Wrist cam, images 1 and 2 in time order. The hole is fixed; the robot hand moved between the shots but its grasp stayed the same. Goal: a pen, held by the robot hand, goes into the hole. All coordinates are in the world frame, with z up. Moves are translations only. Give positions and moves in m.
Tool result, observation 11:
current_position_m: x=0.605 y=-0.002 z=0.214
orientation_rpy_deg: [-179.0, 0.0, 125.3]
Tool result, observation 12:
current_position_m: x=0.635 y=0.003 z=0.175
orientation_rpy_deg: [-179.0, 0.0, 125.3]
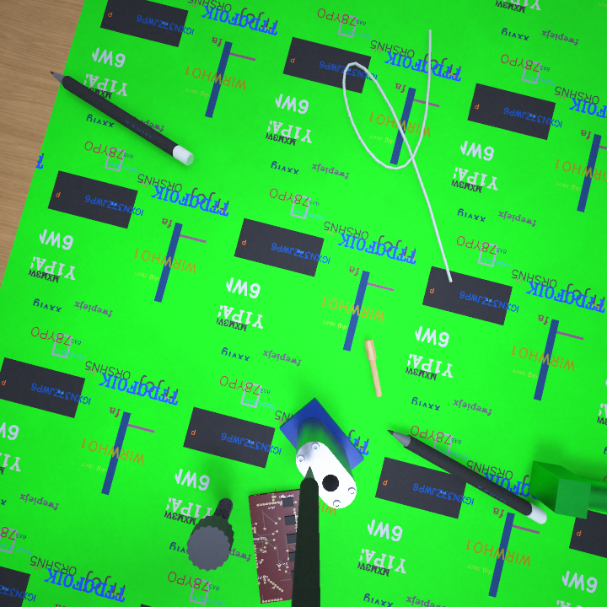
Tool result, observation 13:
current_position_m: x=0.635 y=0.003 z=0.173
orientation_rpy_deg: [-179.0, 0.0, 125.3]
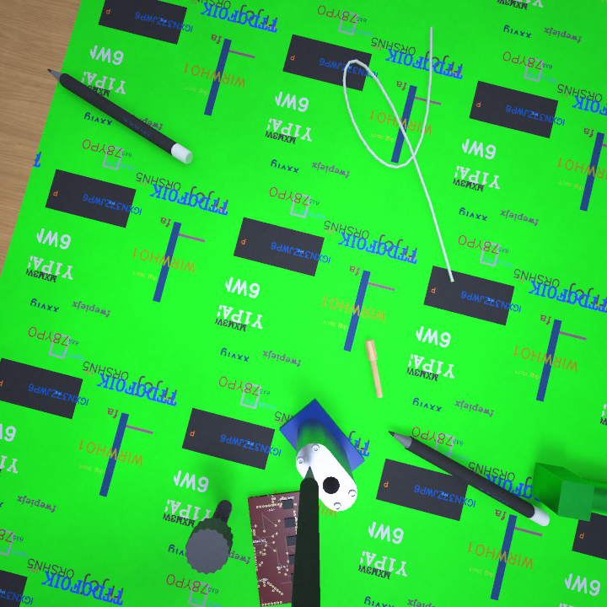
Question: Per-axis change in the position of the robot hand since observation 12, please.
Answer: x=0.000 y=0.000 z=-0.002

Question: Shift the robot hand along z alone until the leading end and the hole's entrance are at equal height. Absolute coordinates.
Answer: x=0.635 y=0.003 z=0.173
